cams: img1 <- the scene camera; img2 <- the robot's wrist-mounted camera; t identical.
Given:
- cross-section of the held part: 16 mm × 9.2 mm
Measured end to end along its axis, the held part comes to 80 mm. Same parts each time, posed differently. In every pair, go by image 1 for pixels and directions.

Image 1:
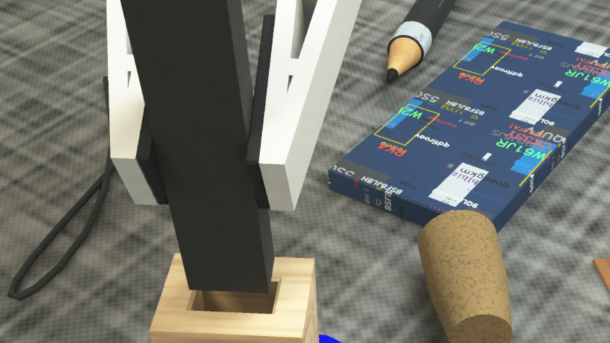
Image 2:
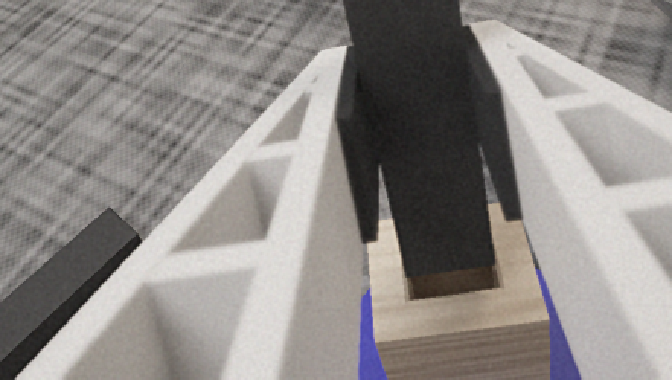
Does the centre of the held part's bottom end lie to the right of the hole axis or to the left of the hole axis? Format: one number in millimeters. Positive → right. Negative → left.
0.0
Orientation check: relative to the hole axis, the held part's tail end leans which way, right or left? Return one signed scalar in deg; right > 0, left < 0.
-2
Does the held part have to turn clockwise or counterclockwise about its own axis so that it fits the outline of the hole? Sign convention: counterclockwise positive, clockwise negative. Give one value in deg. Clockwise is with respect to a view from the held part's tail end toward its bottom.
0
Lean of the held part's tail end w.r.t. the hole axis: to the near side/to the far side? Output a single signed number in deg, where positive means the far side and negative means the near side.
-10

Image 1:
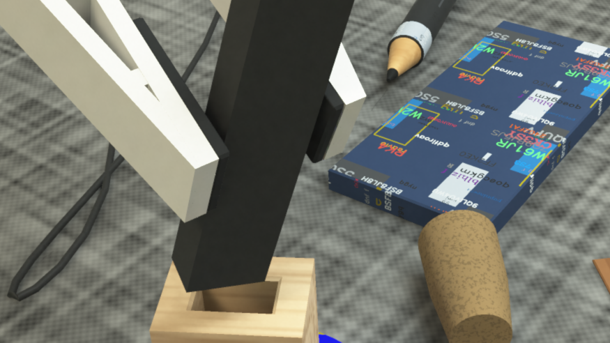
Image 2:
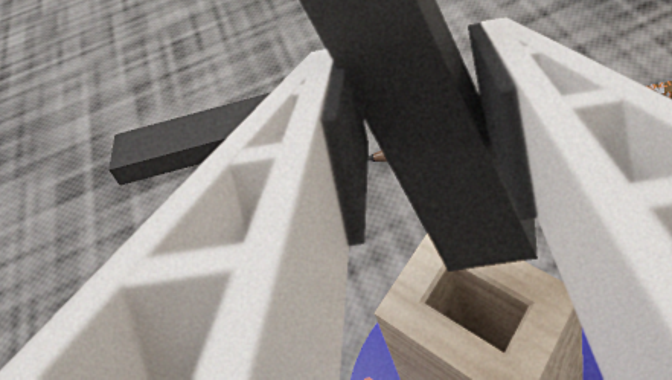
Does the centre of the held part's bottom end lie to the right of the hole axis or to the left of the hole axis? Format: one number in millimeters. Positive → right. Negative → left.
-2.8
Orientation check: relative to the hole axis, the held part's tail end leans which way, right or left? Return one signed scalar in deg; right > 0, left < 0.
+16
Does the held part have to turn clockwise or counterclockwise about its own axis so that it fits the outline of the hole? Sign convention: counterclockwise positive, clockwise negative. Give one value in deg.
-30
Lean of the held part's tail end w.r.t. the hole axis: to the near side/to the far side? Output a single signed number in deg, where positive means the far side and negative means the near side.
-6

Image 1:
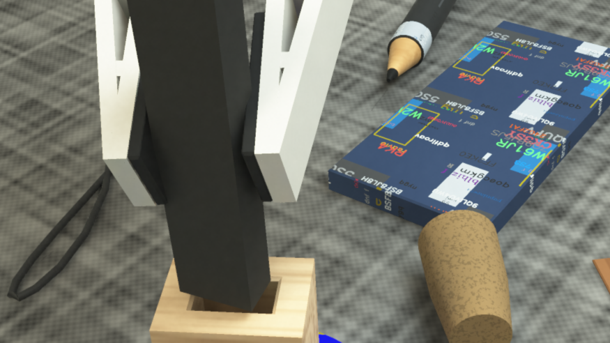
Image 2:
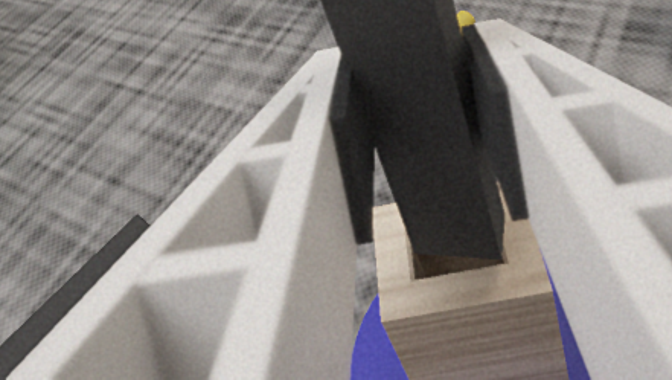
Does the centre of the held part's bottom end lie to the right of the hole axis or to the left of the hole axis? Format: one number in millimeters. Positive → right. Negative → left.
-1.7
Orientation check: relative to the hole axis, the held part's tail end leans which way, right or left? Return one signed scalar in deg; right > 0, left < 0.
-1
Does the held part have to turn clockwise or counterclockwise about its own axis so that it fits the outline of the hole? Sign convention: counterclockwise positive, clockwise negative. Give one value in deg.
+17
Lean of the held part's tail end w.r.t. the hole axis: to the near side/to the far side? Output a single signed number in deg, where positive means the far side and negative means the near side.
-3

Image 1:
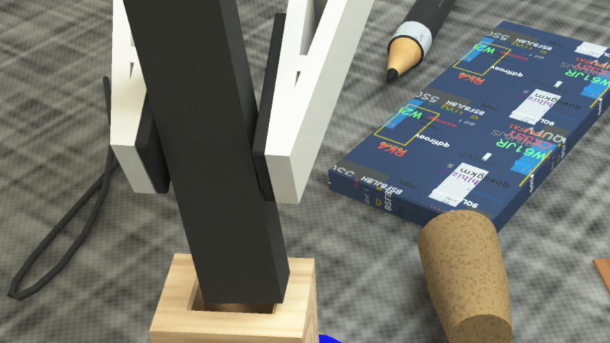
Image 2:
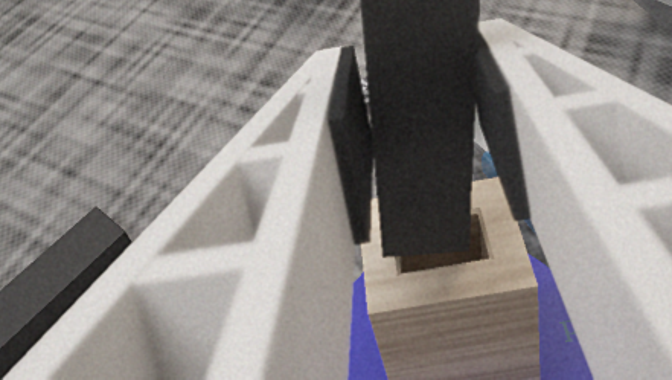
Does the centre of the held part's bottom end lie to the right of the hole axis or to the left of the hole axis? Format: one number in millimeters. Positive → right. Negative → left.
+2.7
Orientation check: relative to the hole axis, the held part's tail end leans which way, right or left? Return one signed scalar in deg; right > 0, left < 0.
-5
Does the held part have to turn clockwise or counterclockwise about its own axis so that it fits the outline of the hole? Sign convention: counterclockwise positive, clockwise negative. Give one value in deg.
+2
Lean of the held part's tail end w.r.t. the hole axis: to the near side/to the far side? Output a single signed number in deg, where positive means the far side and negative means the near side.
+1
